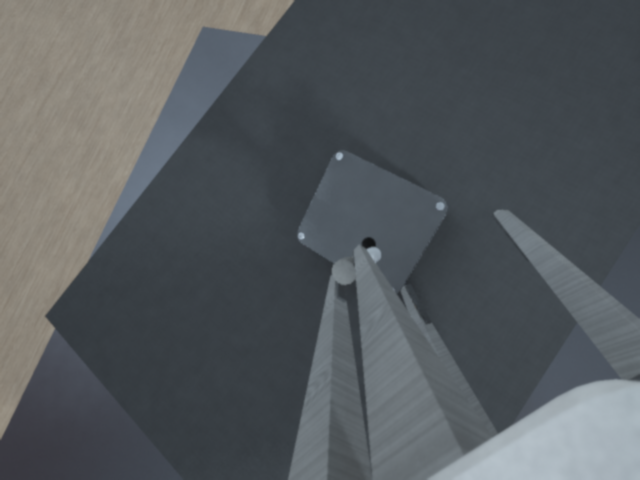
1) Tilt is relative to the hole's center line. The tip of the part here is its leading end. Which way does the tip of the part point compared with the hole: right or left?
Right
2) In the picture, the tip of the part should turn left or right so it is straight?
left
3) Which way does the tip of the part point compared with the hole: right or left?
Right
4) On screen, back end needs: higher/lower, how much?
Higher, 2.4°
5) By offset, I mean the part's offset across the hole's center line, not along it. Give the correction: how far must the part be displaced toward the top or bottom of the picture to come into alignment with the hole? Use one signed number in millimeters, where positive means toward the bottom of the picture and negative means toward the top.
-5.3 mm
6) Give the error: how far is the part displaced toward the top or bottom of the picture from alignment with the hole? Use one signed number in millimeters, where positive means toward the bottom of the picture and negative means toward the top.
+5.3 mm
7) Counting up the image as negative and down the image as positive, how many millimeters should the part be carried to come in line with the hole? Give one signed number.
-5.3 mm
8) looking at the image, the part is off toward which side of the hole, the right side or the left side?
the right side
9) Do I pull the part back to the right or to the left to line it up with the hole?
left
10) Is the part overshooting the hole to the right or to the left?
right
